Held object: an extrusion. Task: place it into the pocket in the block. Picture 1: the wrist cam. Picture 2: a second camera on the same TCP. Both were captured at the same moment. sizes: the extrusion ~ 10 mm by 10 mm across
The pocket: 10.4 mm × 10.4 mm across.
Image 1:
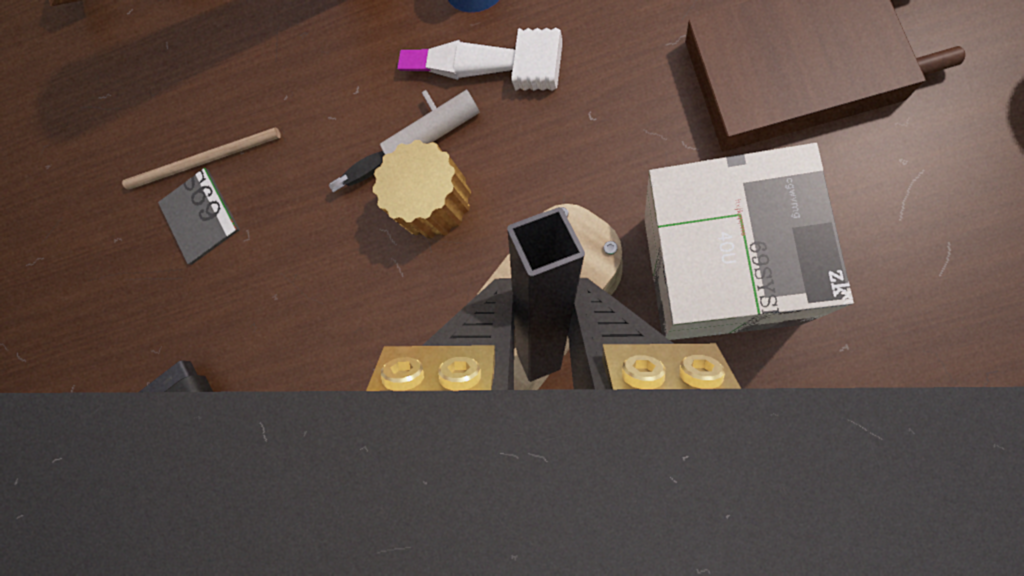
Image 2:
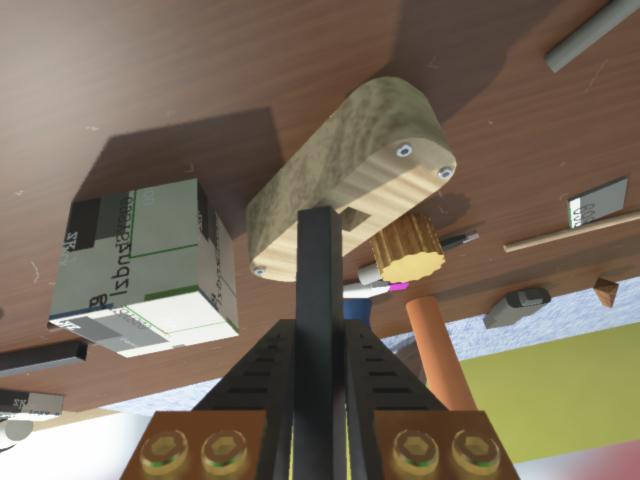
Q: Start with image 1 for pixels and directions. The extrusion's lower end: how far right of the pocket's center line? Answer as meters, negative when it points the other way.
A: +0.010
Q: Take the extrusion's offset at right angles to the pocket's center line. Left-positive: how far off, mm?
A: -10 mm
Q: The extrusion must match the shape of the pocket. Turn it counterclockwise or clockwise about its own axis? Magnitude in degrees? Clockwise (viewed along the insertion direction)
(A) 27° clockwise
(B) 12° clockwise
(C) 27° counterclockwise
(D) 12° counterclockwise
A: C
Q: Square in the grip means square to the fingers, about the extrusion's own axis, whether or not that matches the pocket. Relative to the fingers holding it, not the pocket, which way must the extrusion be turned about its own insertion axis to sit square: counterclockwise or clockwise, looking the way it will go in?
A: Clockwise
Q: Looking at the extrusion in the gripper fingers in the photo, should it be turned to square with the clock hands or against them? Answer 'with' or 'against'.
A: with
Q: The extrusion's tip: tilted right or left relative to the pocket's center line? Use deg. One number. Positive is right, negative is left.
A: -10
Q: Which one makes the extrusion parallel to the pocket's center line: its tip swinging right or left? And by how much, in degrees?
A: 10° right
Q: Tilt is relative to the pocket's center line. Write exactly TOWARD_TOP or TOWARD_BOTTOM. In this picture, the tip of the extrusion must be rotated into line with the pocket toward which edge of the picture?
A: TOWARD_TOP
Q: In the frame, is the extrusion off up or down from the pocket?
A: down
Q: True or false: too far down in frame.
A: True
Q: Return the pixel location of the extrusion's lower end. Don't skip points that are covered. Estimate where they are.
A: (538,359)
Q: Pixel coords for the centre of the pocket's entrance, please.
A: (507,330)
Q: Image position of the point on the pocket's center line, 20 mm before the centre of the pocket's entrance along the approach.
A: (491,321)
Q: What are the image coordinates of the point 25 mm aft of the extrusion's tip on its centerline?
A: (540,331)
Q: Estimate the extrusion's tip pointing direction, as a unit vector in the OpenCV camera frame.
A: [0.03, 0.39, 0.92]
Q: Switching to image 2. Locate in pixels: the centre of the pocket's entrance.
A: (349,219)
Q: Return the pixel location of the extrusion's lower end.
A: (320,214)
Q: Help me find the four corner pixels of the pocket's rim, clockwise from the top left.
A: (325,224), (348,206), (372,215), (349,232)
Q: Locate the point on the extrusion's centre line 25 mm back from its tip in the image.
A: (320,302)
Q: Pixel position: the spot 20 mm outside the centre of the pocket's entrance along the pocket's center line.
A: (363,277)
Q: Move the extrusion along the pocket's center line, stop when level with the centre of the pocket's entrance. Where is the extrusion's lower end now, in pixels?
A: (318,207)
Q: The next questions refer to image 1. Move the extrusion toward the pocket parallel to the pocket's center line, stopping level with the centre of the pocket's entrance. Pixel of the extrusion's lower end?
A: (540,360)
